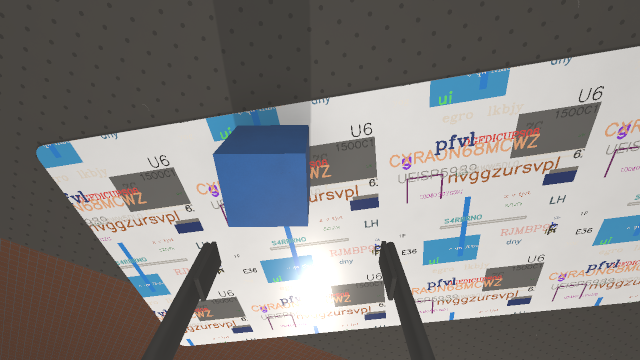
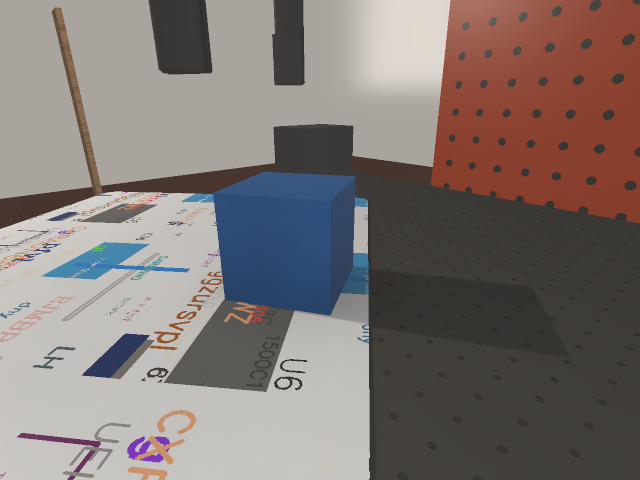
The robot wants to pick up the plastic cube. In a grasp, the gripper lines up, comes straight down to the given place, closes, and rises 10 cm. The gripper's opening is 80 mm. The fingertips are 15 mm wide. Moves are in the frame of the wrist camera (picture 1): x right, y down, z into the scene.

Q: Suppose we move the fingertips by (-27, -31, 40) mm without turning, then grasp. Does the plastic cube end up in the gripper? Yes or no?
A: Yes

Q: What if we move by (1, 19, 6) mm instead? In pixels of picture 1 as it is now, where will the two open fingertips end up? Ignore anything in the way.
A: (225, 284) and (379, 284)

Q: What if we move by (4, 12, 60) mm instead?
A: (255, 245) and (365, 244)

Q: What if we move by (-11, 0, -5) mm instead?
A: (192, 254) and (358, 253)

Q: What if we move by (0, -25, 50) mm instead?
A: (246, 196) and (363, 196)

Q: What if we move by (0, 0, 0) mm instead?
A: (219, 251) and (379, 250)

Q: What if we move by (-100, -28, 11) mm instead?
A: (41, 194) and (189, 193)

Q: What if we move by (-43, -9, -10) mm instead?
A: (116, 238) and (290, 237)

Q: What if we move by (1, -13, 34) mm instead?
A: (242, 215) and (369, 215)
